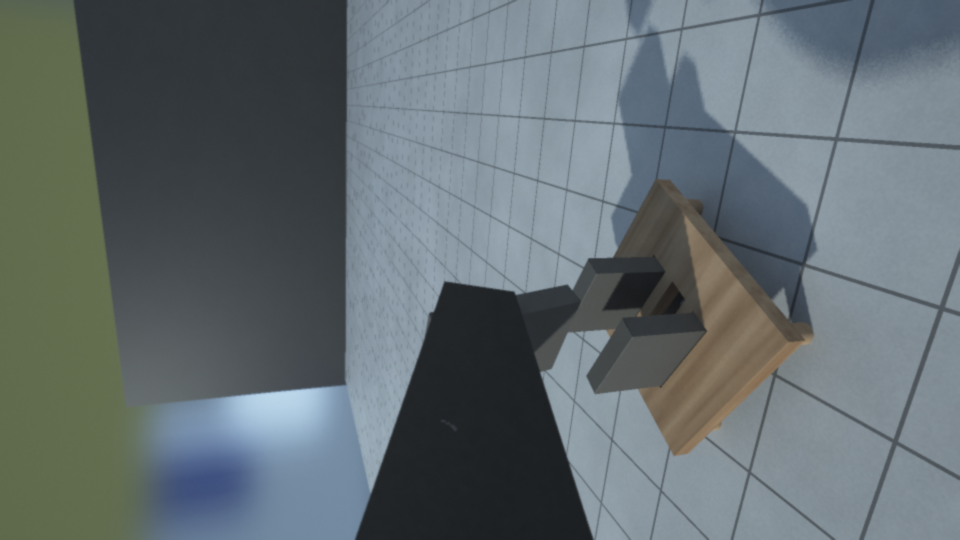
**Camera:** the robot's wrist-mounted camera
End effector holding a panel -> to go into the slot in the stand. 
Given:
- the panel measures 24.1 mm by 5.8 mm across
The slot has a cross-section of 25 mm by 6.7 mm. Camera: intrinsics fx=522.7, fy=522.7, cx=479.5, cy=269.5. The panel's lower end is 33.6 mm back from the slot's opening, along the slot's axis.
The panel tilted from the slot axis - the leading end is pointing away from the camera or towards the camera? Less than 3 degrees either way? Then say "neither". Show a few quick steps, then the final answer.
Leading end at [560, 328]
10 mm back along its center line: [525, 337]
If it were straight, that would be at [522, 331]
The difference has a component of 1.7 px towards the camera
At about 1.77 px/mm, that's 1.7 / 1.77 = 1.0 mm
Its back end leans asin(1.0 / 10) = 6° that way, so its leading end points away from the camera
Answer: away

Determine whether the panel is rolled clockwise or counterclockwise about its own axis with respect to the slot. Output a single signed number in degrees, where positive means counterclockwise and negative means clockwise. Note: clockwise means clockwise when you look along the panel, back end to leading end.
4

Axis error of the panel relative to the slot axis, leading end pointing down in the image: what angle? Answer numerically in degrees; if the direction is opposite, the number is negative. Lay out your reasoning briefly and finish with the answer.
Leading end at [560, 328]
10 mm back along its center line: [525, 337]
If it were straight, that would be at [522, 331]
The difference has a component of 6.1 px down in the image
At about 4.28 px/mm, that's 6.1 / 4.28 = 1.4 mm
Its back end leans asin(1.4 / 10) = 8° that way, so its leading end points up in the image
Answer: -8

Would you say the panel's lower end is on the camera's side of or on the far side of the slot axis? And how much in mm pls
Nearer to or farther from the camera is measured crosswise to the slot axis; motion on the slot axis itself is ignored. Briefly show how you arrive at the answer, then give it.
Leading end at [560, 328], slot at [657, 321]
Gap along the axis ≈ 33.6 mm
Pushed straight in, it lands at [672, 320]
Its miss has a component of 15.2 px towards the camera
Scale that way ≈ 2.47 px/mm
Offset = 15.2 / 2.47 = 6.2 mm
Answer: 6.2 mm to the camera's side
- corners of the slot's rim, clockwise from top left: [672, 281], [685, 299], [643, 358], [632, 339]
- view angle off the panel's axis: 56 degrees
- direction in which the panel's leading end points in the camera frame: [0.88, -0.15, 0.45]
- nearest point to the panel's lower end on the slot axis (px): [548, 329]
